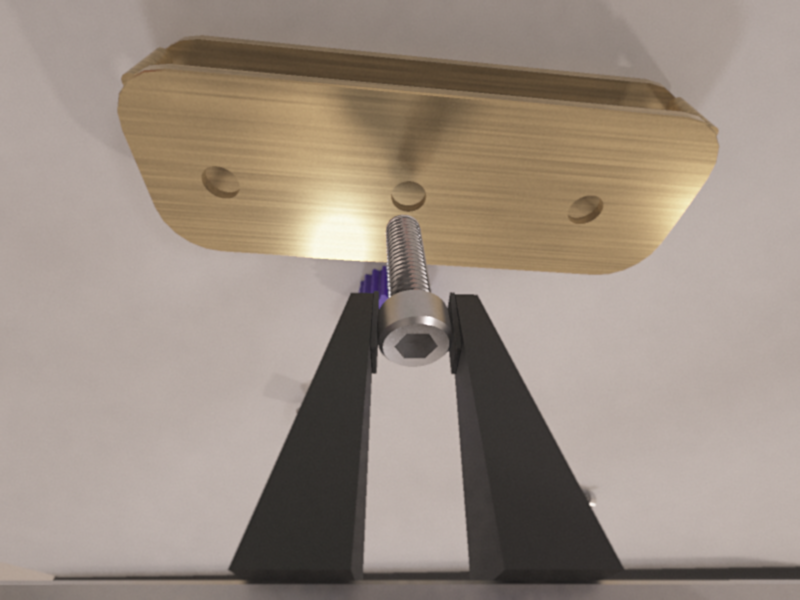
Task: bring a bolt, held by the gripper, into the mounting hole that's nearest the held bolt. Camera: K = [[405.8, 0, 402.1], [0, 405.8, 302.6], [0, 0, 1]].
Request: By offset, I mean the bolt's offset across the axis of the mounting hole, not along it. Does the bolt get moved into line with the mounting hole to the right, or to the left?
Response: right

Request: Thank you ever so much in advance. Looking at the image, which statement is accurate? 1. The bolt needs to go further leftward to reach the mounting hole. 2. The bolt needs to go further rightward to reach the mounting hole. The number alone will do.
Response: 2

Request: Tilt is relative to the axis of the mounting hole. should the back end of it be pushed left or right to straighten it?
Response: left

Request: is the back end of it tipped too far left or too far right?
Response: right

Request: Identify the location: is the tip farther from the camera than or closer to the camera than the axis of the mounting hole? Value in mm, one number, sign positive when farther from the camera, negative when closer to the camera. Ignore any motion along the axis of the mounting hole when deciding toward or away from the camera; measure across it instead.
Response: 0.5

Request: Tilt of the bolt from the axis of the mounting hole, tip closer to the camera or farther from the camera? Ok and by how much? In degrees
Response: 4° farther

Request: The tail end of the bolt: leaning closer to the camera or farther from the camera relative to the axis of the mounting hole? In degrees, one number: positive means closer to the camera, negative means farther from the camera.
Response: 4
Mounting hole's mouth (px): [408, 196]
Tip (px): [402, 228]
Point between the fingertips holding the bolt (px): [413, 305]
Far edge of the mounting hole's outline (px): [408, 211]
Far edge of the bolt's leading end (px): [403, 243]
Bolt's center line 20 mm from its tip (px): [408, 274]
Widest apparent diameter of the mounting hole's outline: 35 px
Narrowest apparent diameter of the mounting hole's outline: 30 px
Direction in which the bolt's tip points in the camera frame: [-0.06, -0.69, 0.72]
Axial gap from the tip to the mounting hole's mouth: 15.1 mm
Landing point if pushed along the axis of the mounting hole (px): [402, 198]
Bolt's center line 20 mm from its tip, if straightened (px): [403, 278]
